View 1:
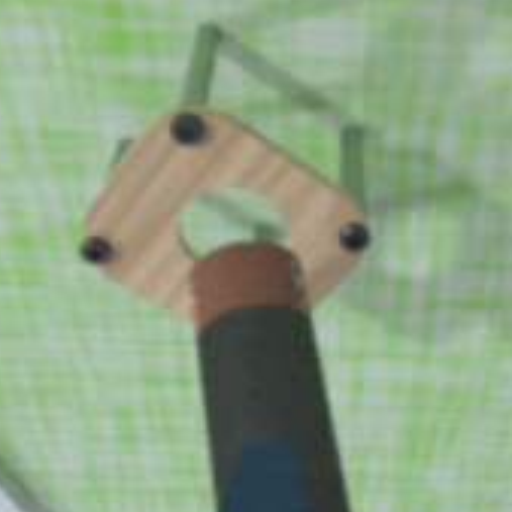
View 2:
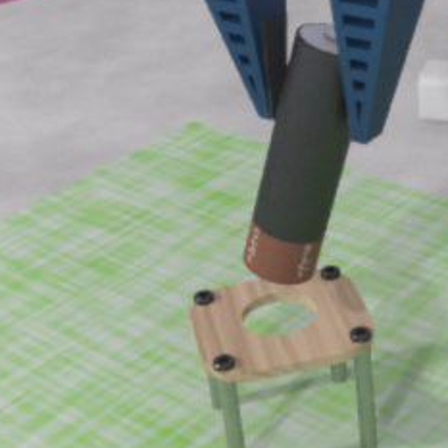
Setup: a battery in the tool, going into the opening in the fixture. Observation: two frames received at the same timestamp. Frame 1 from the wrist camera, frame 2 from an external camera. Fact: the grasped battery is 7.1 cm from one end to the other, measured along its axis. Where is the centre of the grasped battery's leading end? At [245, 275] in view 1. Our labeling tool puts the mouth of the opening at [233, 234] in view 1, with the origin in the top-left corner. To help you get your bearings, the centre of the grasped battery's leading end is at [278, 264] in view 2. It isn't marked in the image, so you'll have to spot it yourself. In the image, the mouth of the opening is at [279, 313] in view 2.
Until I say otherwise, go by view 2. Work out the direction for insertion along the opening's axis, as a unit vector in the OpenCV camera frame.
[0.07, 0.86, 0.50]

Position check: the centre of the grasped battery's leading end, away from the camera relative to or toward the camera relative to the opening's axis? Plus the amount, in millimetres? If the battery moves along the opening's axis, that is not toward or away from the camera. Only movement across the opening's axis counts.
3.4 mm away

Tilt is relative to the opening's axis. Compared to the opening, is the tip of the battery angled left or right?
Left.

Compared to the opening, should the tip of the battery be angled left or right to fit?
Right.

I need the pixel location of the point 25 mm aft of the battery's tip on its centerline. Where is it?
[297, 189]

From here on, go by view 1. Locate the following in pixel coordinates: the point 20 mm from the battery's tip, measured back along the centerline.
[260, 367]

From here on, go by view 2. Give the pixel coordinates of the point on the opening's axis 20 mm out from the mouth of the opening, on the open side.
[272, 253]

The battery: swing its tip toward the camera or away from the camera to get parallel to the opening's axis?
toward

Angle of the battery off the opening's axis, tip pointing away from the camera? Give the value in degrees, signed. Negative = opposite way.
3

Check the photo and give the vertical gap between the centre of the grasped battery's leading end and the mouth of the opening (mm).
14.2

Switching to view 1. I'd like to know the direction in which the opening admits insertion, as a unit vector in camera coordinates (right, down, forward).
[-0.02, -0.69, 0.72]

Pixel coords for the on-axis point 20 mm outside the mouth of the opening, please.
[225, 300]

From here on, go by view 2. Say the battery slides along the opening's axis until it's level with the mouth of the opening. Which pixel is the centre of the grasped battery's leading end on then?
[283, 306]

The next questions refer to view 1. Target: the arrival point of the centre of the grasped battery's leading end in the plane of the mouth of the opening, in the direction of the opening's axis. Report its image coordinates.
[250, 229]

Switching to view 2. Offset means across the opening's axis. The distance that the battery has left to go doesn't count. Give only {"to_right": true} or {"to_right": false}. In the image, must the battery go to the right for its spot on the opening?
{"to_right": false}

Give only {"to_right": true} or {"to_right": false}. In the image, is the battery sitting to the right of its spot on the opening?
{"to_right": true}

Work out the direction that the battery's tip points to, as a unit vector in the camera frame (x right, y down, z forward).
[-0.24, 0.83, 0.50]
